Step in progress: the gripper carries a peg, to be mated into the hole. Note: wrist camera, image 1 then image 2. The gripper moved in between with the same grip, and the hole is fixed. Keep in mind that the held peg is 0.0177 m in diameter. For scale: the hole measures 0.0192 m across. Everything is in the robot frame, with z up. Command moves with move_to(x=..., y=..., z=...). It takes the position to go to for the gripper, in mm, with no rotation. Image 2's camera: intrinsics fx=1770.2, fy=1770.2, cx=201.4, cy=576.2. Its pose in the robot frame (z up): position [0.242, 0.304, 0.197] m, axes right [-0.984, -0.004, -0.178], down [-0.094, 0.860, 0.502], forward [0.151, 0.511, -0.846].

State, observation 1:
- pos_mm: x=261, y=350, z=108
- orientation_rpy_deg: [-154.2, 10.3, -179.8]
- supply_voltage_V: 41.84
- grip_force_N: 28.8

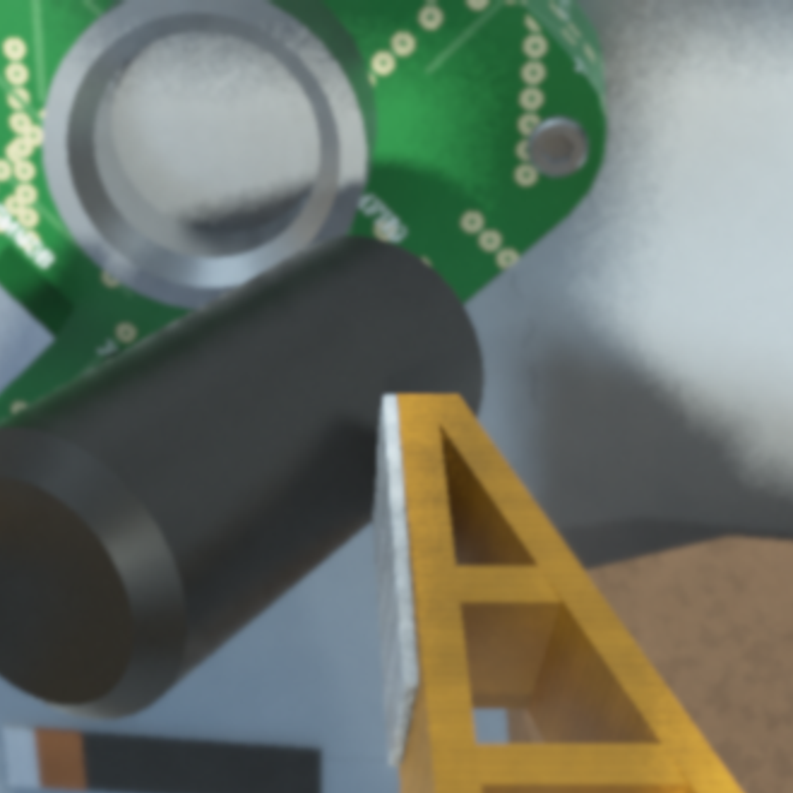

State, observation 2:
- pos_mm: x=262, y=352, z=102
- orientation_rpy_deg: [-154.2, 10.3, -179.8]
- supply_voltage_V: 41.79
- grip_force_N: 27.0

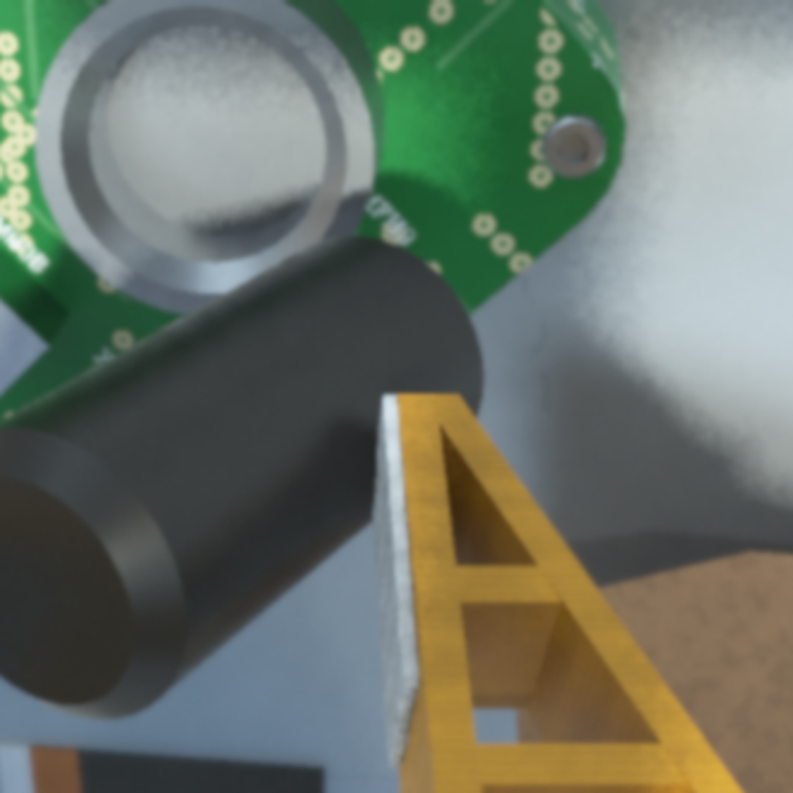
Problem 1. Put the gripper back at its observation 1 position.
move_to(x=261, y=350, z=108)

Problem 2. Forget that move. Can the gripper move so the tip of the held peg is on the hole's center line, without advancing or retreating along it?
move_to(x=278, y=345, z=102)

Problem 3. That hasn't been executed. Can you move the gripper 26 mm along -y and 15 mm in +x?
move_to(x=277, y=326, z=102)
